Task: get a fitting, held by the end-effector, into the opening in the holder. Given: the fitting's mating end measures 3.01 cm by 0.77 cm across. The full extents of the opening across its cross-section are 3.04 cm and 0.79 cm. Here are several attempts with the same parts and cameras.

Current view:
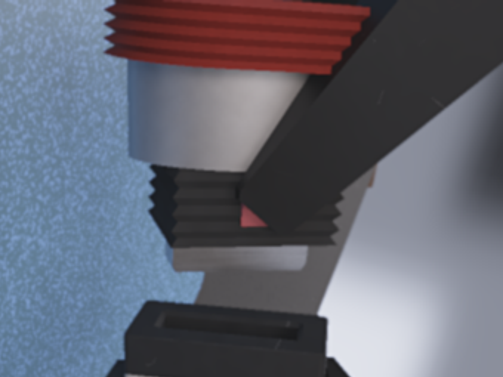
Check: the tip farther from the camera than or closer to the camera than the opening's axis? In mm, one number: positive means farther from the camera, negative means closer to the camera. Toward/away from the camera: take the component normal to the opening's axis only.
4.8
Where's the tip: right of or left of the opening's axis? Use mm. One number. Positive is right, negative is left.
0.5
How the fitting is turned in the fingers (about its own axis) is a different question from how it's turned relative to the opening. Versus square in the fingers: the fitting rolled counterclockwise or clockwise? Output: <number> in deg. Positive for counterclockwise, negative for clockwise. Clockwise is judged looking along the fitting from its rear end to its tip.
-5
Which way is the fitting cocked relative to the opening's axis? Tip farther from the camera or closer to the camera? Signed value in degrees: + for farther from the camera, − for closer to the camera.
0
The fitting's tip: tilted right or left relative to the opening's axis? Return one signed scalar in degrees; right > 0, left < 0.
-2
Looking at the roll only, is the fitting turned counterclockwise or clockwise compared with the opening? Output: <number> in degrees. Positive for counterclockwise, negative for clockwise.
24
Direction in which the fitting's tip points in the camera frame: [-0.07, 0.89, 0.45]
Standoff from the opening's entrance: 12.3 mm

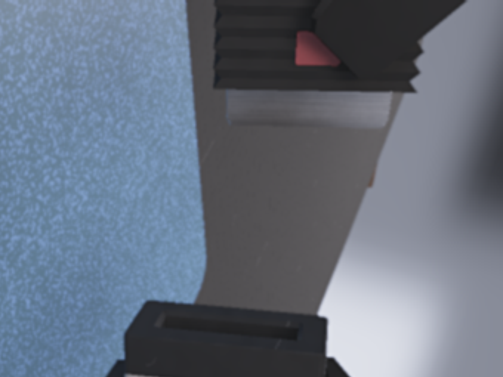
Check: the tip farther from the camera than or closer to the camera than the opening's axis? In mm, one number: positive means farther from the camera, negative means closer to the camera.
-0.7
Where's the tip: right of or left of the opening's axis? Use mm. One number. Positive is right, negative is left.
12.7
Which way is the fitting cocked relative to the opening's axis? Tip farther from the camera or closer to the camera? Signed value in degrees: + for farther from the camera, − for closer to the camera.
7
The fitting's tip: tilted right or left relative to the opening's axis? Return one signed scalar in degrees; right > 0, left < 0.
1
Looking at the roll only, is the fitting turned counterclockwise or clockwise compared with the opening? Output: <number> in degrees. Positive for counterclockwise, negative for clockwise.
8
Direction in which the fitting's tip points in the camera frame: [-0.01, 0.84, 0.54]
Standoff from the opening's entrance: 44.1 mm
